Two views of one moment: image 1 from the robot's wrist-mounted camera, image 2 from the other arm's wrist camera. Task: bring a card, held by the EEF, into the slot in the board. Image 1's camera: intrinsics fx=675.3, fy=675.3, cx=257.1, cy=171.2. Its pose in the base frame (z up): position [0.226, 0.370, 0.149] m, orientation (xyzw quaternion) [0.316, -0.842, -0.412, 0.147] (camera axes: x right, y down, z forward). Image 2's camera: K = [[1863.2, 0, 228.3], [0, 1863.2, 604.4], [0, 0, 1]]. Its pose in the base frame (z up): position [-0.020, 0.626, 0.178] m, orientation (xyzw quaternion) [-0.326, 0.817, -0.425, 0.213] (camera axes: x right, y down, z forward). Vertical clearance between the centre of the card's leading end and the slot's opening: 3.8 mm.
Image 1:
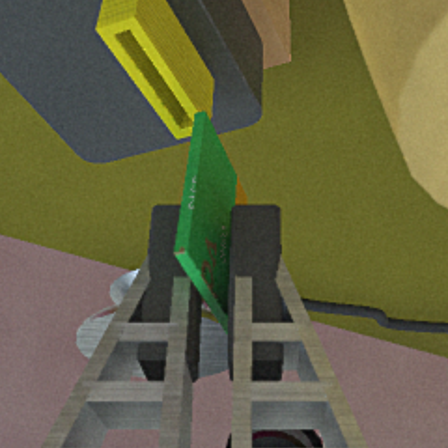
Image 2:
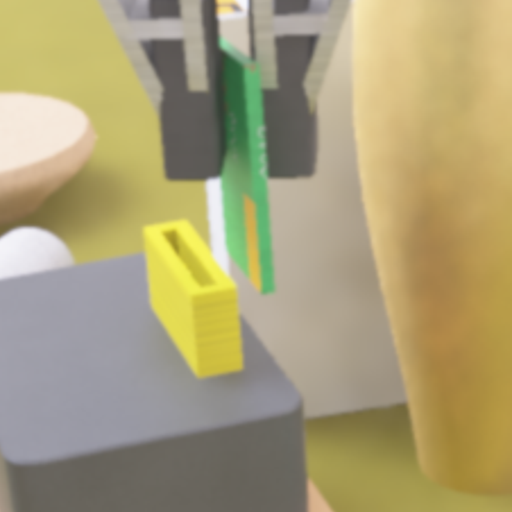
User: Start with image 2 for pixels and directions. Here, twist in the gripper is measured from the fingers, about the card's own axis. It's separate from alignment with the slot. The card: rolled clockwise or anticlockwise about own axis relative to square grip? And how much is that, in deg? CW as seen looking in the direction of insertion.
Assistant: anticlockwise, 18°
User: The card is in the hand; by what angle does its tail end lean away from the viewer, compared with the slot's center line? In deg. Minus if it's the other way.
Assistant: 7
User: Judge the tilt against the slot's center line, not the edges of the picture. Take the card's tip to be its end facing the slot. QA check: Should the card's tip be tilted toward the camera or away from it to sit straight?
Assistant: The tip should be tilted 7° away from the camera.
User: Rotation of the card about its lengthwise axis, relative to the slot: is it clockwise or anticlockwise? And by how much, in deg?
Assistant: clockwise, 4°
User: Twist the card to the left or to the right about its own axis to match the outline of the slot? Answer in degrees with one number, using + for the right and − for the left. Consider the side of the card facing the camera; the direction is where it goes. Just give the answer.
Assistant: 4
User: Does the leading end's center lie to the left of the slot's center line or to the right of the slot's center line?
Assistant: right
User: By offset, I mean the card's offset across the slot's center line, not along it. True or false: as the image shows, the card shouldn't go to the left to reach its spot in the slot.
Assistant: False
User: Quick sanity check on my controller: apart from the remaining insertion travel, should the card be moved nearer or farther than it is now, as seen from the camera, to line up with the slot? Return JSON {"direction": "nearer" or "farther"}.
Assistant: {"direction": "farther"}
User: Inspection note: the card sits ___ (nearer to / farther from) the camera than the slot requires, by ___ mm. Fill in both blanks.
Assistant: Nearer to, 16.8 mm
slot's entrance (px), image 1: [157, 84]
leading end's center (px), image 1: [222, 157]
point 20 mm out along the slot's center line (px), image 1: [144, 173]
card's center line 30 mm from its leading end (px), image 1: [210, 288]
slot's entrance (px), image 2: [188, 256]
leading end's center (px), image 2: [249, 271]
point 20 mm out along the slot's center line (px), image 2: [177, 131]
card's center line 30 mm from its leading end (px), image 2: [233, 64]
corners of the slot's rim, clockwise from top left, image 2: [159, 230], [176, 227], [219, 283], [200, 287]
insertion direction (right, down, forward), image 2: [0.07, 0.83, 0.55]
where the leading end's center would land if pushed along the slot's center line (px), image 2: [251, 295]
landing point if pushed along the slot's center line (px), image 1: [223, 142]
